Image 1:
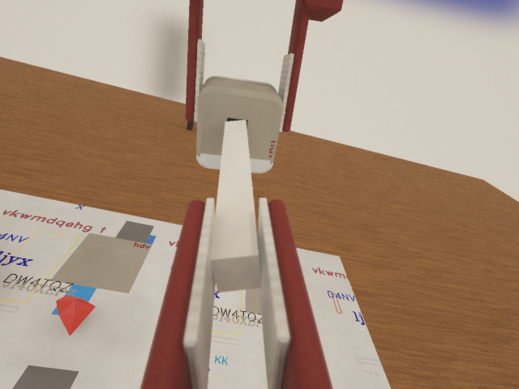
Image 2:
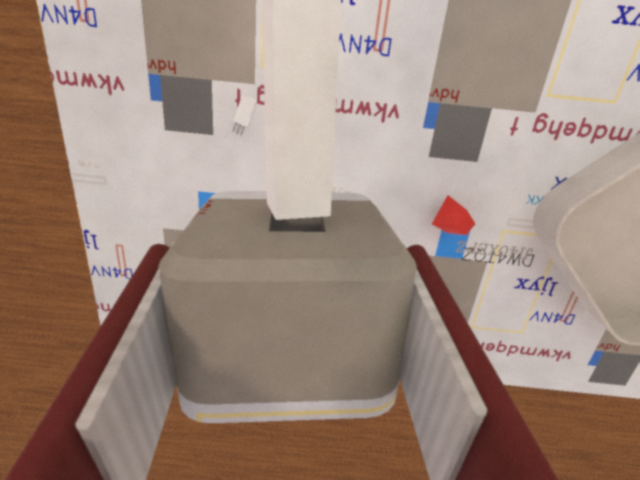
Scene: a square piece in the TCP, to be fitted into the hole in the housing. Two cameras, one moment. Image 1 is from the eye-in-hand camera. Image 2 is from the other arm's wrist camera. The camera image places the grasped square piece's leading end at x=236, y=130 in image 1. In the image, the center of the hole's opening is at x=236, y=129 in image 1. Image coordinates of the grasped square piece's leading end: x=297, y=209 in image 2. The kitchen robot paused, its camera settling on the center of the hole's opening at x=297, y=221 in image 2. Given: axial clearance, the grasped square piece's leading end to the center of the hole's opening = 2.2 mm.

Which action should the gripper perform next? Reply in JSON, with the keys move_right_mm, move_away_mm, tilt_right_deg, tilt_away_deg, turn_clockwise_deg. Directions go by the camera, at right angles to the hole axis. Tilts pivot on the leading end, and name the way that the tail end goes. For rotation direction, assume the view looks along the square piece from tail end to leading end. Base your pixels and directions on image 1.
{"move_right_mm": 0.0, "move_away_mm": 0.0, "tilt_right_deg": 0, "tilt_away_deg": 0, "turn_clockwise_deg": 13}
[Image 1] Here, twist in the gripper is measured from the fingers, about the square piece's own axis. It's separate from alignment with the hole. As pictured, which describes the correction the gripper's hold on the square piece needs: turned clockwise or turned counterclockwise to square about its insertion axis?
It needs to be turned clockwise.
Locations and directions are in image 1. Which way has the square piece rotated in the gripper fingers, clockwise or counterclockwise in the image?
Counterclockwise
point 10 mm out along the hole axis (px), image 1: x=236, y=137
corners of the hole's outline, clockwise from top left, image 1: x=227, y=117, x=248, y=120, x=245, y=139, x=225, y=137
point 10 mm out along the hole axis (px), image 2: x=297, y=161
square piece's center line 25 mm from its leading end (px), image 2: x=299, y=34
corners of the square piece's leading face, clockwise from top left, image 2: x=266, y=203, x=315, y=200, x=330, y=216, x=275, y=219
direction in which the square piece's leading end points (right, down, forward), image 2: [-0.03, 0.92, 0.39]
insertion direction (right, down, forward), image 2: [-0.03, 0.92, 0.39]
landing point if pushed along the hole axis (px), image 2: x=297, y=221
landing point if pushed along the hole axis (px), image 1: x=236, y=129
